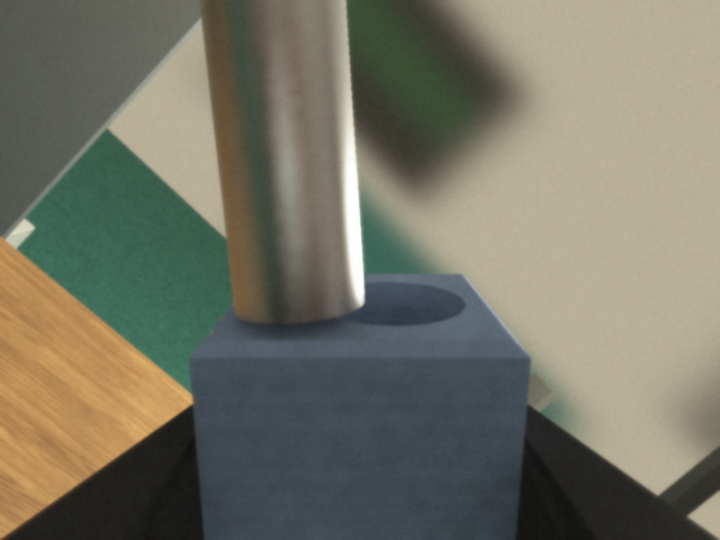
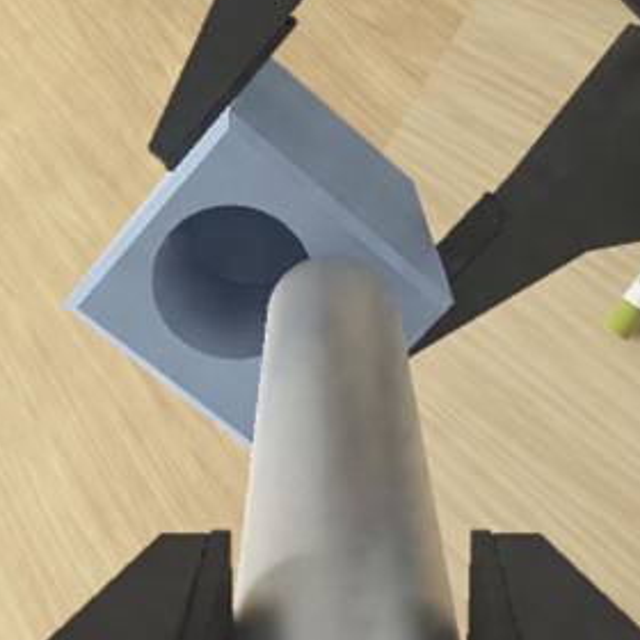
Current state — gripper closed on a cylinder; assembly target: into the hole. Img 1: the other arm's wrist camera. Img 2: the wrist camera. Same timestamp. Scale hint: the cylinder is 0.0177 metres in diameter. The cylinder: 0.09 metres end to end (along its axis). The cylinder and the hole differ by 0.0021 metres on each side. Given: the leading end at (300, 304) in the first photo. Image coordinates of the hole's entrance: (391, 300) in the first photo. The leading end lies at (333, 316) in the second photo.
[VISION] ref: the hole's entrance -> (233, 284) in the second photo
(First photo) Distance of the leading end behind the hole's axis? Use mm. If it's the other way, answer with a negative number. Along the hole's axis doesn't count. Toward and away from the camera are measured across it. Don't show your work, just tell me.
-5

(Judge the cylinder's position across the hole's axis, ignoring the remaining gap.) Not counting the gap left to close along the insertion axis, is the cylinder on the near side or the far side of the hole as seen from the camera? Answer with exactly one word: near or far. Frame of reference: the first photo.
near

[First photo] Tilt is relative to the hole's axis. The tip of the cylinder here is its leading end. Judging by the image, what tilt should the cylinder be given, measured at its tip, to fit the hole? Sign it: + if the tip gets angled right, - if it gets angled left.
-3°

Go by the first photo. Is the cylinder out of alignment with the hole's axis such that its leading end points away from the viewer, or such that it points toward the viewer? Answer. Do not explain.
Toward

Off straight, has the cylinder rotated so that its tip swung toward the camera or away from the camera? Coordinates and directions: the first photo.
Toward the camera
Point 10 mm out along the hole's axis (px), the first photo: (392, 234)
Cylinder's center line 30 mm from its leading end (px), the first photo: (280, 75)
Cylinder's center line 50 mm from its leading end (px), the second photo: (341, 541)
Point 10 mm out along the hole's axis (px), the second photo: (225, 308)
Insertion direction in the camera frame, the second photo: [-0.03, -0.29, 0.96]
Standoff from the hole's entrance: 1 mm
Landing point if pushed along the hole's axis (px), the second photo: (333, 313)
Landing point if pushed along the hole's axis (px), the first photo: (300, 313)
